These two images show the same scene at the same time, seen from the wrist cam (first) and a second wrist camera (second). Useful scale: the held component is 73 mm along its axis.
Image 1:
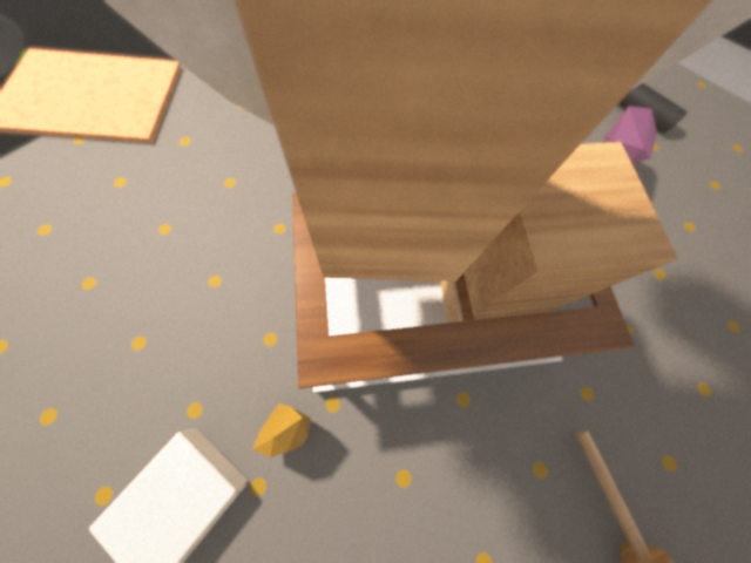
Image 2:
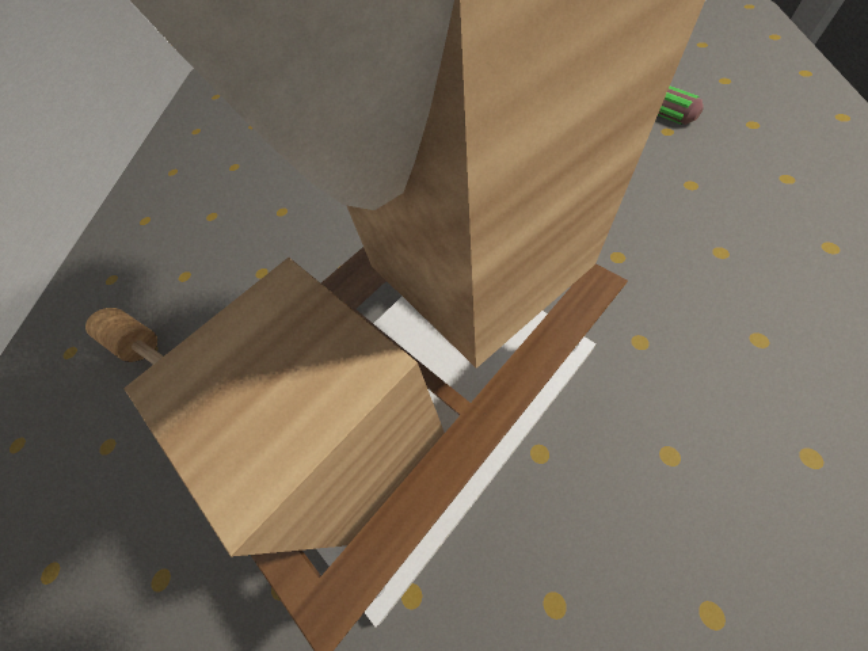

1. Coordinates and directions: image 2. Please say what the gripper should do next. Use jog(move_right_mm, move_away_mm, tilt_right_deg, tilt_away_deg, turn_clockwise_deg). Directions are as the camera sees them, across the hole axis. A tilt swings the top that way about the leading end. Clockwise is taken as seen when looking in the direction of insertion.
jog(-5.3, 4.0, 0, 0, -7)
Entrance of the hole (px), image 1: (388, 265)
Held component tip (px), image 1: (389, 222)
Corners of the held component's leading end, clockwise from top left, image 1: (331, 169), (445, 174), (455, 281), (323, 278)
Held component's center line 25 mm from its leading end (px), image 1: (400, 163)
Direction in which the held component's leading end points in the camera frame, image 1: [-0.05, 0.34, 0.94]
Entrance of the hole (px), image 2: (460, 295)
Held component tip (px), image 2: (478, 266)
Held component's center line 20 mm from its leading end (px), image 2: (477, 200)
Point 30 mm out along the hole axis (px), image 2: (452, 218)
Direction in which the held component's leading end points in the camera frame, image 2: [0.12, 0.49, 0.87]
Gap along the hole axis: 0.018 m
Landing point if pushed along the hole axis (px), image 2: (479, 306)
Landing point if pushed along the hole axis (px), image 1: (384, 248)
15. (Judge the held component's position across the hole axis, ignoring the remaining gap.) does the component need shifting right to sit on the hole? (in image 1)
yes
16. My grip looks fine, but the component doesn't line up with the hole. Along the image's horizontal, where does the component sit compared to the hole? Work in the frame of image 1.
To the left of it.
